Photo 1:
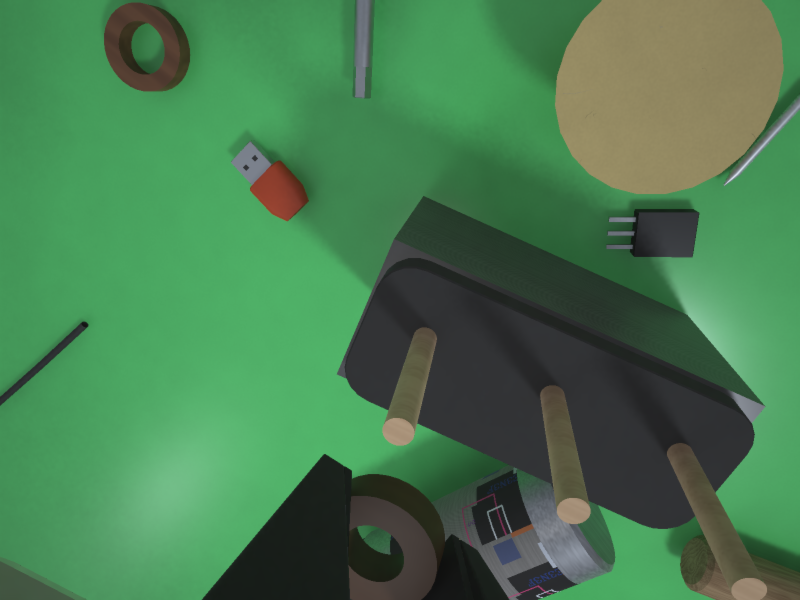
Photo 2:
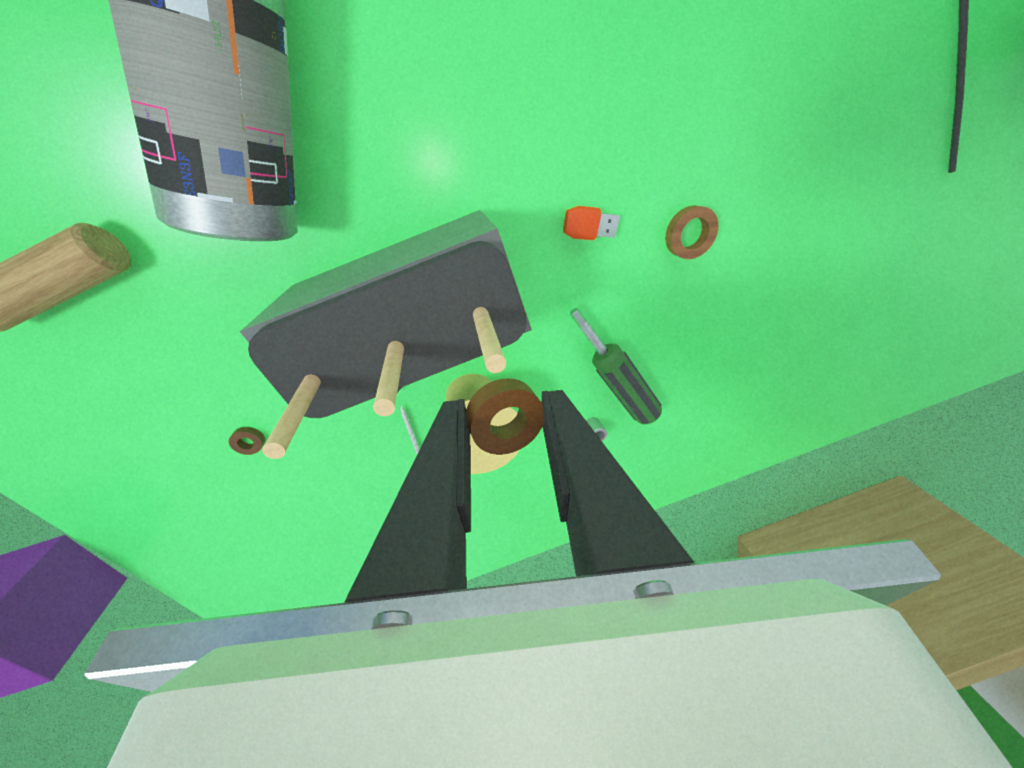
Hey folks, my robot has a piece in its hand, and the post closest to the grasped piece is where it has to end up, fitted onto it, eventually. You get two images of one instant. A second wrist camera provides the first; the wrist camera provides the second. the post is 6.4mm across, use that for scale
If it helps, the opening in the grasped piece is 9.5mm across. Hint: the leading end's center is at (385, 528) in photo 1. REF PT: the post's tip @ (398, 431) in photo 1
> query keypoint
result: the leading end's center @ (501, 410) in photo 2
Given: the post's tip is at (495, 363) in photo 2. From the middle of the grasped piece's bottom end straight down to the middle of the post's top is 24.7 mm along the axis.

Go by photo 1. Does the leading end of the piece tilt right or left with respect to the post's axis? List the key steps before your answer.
Leading end at (385, 528)
10 mm back along its center line: (363, 573)
If it were straight, that would be at (372, 580)
The difference has a component of 10.0 px left
At about 7.23 px/mm, that's 10.0 / 7.23 = 1.4 mm
Its rear end leans asin(1.4 / 10) = 8° that way, so its leading end points right
Answer: Right

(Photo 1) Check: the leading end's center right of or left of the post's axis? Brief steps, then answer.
Leading end at (385, 528), post at (398, 431)
Gap along the axis ≈ 24.7 mm
Pushed straight on, it lands at (408, 436)
Its miss has a component of 10.9 px right
Scale that way ≈ 5.1 px/mm
Offset = 10.9 / 5.1 = 2.1 mm
Answer: Right

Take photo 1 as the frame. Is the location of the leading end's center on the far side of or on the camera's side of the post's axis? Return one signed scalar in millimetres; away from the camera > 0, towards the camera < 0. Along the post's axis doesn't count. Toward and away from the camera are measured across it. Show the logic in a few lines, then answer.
Photo 1: leading end at (385, 528), post at (398, 431)
Photo 2: leading end at (501, 410), post at (495, 363)
Let g be the gap along the axis, d the offset away from photo 1's camera, and s the offset to the right in photo 1
s ≈ 2.1 mm
In photo 1 it looks 14.5 mm out along the axis: 0.58 g + 0.82 d - 0.01 s = 14.5
In photo 2 it looks 11.8 mm out along the axis: 0.47 g - 0.85 d + 0.23 s = 11.8
Solving: g = 24.6 mm, d = 0.3 mm
Answer: 0.3

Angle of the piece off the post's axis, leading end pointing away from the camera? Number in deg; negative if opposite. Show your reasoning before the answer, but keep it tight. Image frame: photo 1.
If it were straight, the piece would be seen about 44° from end-on
It's seen about 41° from end-on
Its rear end leans 44 - 41 = 3° towards the camera, so its leading end points away from the camera
Answer: 3

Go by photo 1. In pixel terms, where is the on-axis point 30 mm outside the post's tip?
(365, 548)

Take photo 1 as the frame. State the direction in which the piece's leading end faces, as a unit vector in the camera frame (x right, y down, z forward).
[0.28, -0.25, 0.93]

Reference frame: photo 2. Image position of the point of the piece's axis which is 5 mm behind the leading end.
(507, 421)

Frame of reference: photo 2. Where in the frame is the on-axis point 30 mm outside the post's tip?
(513, 419)

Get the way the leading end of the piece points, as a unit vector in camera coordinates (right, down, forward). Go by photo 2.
[-0.33, -0.48, 0.82]

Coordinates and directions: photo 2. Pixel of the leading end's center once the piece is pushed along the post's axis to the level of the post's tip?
(489, 366)
